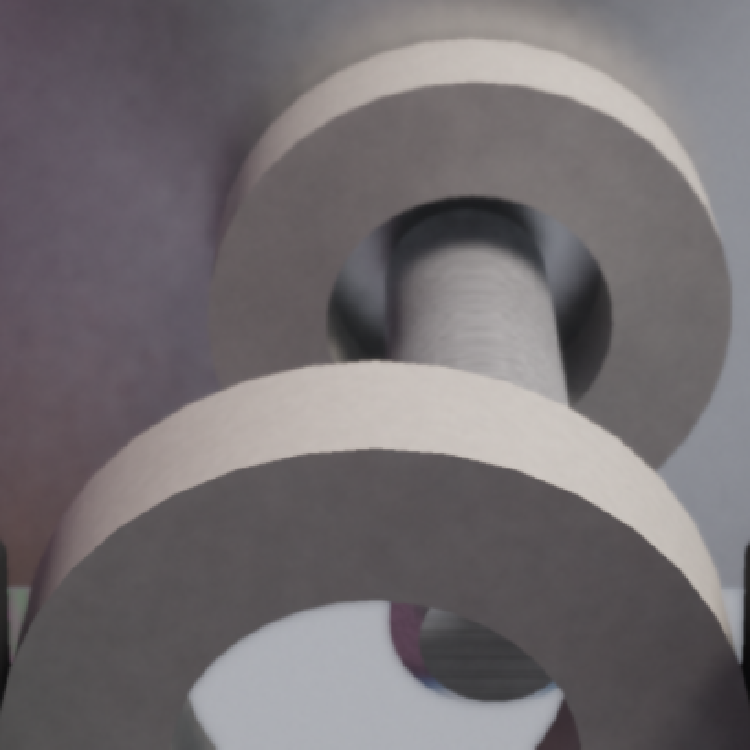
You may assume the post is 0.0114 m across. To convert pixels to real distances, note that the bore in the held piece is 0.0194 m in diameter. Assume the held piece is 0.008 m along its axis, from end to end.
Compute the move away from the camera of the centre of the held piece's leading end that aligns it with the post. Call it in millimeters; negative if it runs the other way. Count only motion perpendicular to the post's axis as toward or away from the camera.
1.9
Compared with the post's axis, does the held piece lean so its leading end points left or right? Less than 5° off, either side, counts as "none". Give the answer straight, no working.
none
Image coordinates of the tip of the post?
[496, 640]
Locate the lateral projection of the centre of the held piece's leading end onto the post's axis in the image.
[500, 691]
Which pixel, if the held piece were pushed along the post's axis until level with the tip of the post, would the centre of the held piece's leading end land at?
[375, 615]
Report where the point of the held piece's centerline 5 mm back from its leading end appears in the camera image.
[375, 730]
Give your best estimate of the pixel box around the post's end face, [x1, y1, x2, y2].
[419, 577, 573, 702]
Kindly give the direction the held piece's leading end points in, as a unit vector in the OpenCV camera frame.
[0.00, -0.44, 0.90]
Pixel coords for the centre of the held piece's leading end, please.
[375, 665]
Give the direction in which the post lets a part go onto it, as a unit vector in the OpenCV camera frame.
[0.00, -0.45, 0.89]
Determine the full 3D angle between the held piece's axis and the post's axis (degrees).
0°
